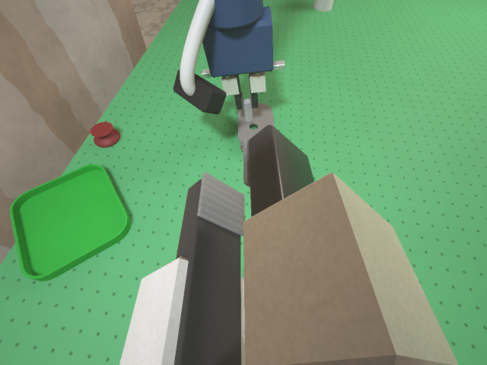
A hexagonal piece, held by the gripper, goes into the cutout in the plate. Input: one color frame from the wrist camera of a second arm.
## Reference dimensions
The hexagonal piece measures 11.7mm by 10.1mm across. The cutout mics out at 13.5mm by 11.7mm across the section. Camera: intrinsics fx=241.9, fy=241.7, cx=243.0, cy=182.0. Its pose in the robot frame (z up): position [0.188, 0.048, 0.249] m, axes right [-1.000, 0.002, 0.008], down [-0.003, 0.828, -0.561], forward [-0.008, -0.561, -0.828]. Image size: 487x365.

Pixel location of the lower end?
[249, 119]

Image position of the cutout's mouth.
[253, 126]

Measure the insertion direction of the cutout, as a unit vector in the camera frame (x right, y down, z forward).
[-0.01, 0.56, 0.83]

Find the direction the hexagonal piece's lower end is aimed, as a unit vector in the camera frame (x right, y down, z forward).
[0.10, 0.56, 0.82]

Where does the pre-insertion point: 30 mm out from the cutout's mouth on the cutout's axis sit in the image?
[254, 109]

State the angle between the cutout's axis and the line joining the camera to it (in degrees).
47

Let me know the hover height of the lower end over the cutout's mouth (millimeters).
2.2

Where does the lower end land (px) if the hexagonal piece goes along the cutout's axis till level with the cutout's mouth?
[249, 120]

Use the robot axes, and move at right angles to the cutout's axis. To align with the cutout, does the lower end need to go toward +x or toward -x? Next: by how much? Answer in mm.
6.2 mm -x

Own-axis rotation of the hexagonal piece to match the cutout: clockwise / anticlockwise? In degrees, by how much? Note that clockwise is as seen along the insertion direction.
Unclear from this view: probably between 14 degrees clockwise and 27 degrees anticlockwise. A closer look or another angle would help.

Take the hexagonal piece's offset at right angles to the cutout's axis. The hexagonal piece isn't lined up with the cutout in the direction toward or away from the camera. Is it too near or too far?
Too far

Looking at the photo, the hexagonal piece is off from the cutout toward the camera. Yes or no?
No

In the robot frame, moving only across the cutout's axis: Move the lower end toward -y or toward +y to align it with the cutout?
+y

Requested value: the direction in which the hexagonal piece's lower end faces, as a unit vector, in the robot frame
[-0.11, 0.00, -0.99]

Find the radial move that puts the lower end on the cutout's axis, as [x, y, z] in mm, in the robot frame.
[-6.2, 11.8, 0.0]

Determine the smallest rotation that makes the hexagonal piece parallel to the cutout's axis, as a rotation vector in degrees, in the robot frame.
[0, -6, 0]
